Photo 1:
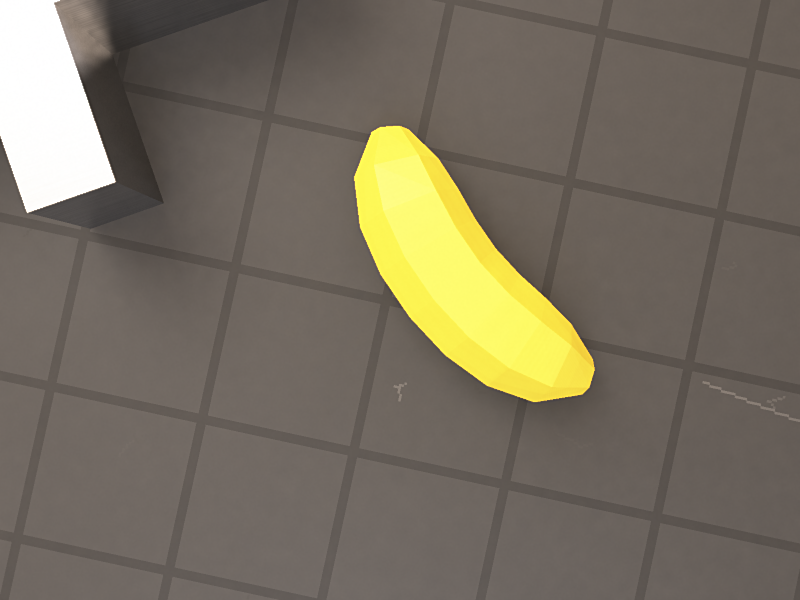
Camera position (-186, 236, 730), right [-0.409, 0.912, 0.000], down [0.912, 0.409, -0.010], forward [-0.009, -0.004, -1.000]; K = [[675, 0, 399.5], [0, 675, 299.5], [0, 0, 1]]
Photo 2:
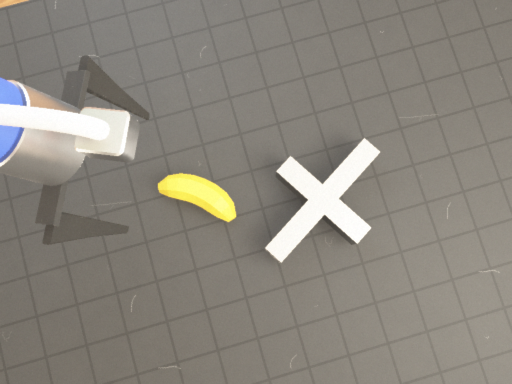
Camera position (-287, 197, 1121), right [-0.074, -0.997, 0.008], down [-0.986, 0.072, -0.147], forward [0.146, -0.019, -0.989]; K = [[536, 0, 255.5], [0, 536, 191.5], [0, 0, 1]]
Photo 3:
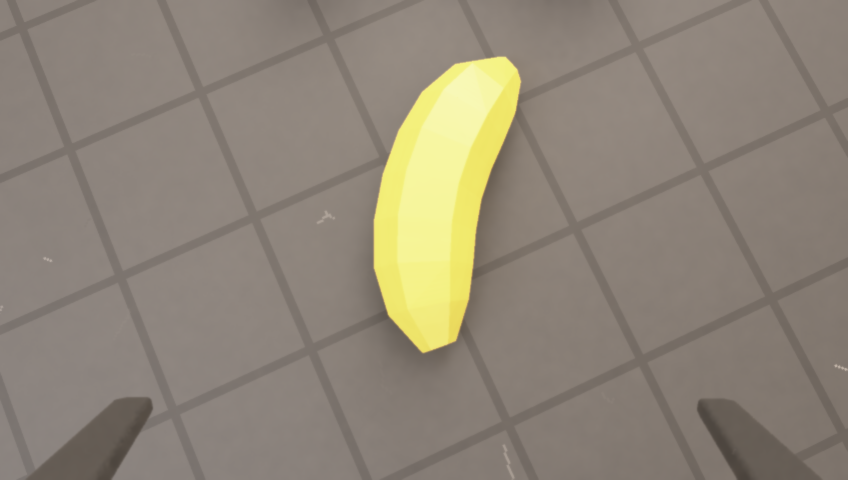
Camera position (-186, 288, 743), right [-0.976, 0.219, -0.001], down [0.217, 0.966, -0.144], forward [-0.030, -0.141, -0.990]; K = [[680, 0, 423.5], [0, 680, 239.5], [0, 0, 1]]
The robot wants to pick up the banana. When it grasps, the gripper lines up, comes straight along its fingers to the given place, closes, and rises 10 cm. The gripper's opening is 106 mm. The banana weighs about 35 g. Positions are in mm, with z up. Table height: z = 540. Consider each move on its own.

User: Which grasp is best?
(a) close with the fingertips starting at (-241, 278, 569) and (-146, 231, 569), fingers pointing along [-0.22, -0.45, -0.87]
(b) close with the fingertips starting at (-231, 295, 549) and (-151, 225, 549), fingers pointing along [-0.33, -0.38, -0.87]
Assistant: (b)

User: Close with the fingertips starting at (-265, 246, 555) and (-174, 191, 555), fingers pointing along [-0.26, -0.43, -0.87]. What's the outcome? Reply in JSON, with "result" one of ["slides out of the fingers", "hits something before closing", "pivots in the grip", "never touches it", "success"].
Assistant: {"result": "slides out of the fingers"}

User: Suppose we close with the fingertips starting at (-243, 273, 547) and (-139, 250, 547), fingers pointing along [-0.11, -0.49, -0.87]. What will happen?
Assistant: It's held firmly, and lifts cleanly.

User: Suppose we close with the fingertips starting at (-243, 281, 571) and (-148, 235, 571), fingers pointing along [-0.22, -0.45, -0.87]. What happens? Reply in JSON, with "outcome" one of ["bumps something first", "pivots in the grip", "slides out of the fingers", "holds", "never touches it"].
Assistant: {"outcome": "never touches it"}

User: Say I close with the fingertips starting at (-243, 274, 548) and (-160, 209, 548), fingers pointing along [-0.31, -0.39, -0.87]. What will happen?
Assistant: It's held firmly, and lifts cleanly.
